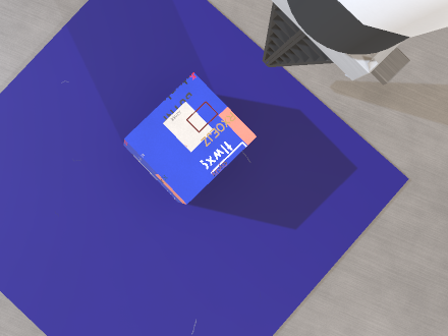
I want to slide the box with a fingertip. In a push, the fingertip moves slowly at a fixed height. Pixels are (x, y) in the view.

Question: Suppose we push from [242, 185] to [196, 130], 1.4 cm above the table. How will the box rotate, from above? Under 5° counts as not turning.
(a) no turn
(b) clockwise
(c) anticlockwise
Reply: c
